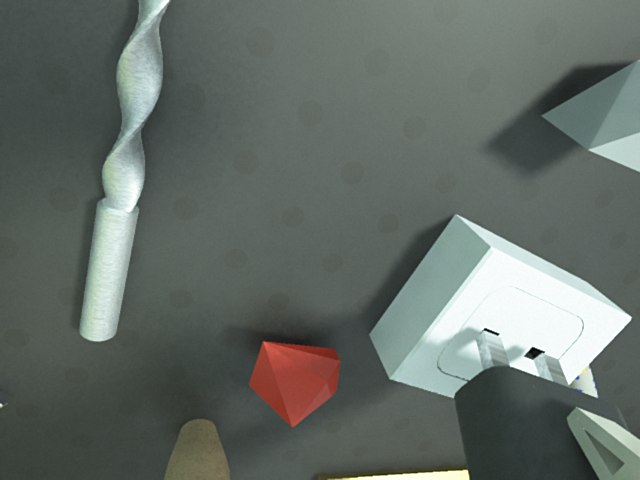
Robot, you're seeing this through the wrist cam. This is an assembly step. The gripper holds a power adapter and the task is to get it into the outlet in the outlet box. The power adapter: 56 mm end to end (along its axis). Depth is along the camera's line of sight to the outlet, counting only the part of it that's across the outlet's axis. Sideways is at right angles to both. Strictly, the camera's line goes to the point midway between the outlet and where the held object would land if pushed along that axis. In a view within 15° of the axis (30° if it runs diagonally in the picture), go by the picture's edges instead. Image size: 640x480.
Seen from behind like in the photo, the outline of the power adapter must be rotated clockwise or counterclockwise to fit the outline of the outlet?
clockwise
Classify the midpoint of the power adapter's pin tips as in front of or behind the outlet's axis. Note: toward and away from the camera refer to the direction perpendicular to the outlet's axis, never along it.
in front
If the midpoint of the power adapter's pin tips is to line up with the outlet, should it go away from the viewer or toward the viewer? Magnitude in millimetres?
away, 5.0 mm
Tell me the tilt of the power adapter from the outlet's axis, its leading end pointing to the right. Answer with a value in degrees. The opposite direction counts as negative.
19
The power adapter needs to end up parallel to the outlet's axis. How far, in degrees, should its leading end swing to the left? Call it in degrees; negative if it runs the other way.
19
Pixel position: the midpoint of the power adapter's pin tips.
[517, 347]
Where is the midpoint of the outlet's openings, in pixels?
[512, 345]
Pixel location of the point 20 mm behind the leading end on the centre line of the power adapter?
[537, 408]
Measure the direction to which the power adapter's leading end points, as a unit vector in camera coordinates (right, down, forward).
[0.05, -0.65, 0.76]
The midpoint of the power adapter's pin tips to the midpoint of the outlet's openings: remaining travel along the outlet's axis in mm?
5.3 mm
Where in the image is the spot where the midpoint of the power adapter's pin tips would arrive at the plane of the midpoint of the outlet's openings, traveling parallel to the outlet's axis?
[507, 336]
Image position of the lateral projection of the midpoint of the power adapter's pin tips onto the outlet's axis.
[521, 356]
